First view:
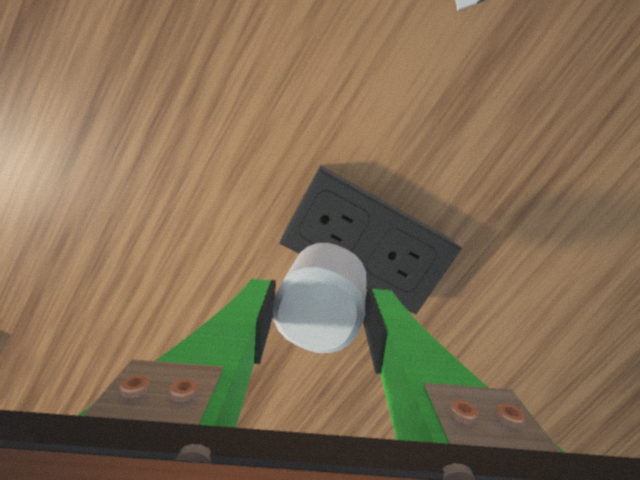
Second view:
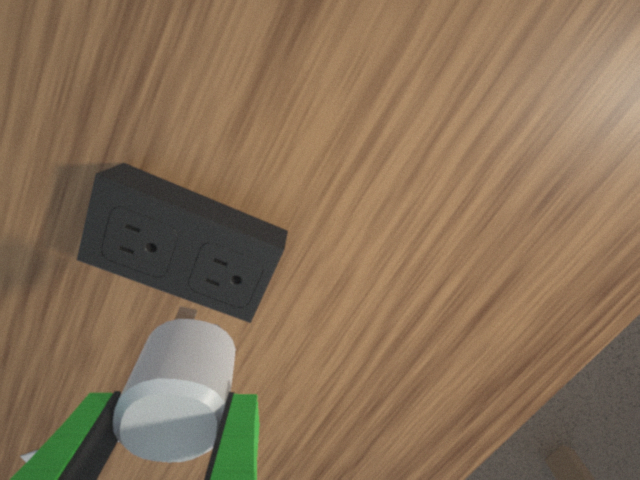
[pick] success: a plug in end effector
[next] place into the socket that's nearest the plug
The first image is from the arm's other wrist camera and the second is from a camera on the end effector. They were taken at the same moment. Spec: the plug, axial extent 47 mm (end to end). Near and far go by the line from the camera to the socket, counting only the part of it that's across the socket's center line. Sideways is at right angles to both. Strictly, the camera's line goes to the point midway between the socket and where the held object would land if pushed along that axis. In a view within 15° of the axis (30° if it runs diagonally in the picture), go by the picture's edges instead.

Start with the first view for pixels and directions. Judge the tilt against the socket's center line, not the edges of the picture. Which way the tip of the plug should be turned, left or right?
It should be turned to the left.
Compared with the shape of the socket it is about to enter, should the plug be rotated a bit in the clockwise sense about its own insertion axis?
Yes
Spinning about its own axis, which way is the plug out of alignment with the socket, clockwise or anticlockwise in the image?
It's out anticlockwise.
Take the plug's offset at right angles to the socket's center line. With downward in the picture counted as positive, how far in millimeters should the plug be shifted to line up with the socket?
-6 mm
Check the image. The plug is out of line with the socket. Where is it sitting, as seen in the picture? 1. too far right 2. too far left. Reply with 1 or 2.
2
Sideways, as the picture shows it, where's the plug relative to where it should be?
Too far left
